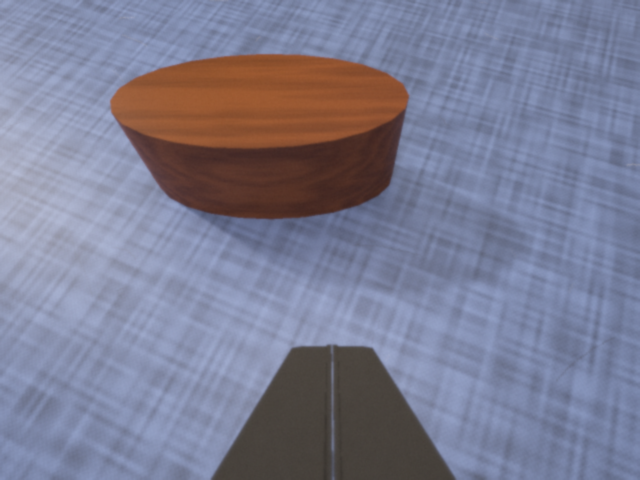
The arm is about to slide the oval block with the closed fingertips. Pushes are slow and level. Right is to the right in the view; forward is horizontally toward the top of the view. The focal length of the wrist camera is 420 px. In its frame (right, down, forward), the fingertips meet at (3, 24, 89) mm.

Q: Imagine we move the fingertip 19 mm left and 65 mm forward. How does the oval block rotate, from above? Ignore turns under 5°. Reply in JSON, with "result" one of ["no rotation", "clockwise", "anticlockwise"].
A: {"result": "no rotation"}

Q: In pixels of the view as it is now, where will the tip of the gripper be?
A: (263, 121)

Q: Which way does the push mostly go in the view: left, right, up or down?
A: up

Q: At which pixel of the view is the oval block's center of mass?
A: (267, 141)
